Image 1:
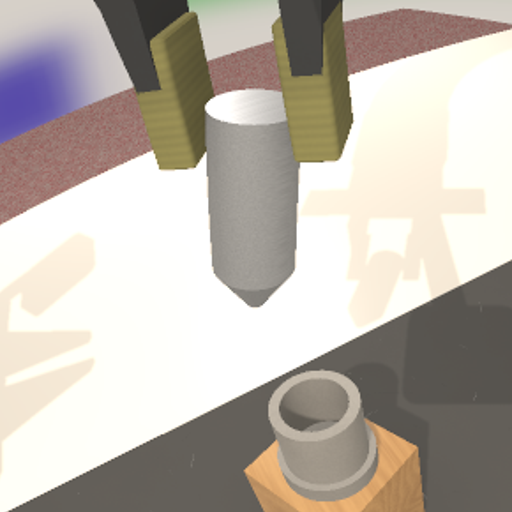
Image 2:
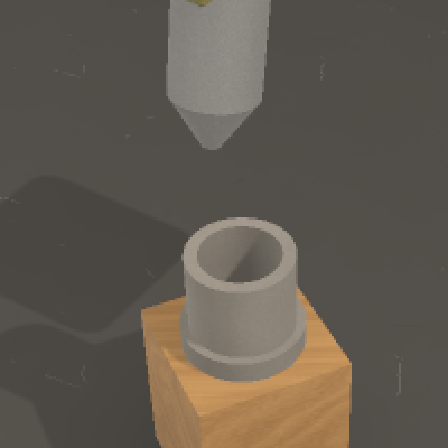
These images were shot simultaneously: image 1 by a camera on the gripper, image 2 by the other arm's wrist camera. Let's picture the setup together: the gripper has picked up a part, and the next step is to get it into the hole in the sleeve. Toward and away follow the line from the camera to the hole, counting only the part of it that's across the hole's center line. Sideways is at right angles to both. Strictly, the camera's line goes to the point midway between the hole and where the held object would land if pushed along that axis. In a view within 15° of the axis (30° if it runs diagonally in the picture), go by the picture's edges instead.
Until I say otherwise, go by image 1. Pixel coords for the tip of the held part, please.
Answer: [255, 302]
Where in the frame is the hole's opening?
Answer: [313, 404]
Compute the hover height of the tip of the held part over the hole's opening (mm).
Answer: 33.4 mm
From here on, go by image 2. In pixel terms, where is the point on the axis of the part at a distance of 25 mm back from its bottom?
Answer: [218, 21]
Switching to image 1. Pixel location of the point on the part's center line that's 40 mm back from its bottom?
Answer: [253, 135]
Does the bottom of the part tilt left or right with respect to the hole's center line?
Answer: left
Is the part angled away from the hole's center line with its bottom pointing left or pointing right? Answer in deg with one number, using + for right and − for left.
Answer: -10
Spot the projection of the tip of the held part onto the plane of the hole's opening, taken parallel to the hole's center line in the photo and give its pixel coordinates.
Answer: [285, 402]
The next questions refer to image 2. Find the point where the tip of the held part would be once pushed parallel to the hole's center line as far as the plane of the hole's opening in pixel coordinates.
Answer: [218, 274]
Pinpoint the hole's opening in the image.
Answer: [239, 253]
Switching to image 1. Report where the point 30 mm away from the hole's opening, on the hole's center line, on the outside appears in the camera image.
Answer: [291, 314]
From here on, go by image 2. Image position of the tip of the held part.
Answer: [211, 145]
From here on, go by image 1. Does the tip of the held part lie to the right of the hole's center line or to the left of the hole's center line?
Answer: left
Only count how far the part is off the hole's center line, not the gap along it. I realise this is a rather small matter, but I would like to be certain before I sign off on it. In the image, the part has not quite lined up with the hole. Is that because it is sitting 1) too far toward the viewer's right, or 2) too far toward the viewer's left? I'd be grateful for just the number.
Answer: 2
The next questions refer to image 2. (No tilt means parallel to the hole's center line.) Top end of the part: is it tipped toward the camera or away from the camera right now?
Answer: away
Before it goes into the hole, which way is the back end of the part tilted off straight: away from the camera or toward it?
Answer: The back end is tilted 9° away from the camera.
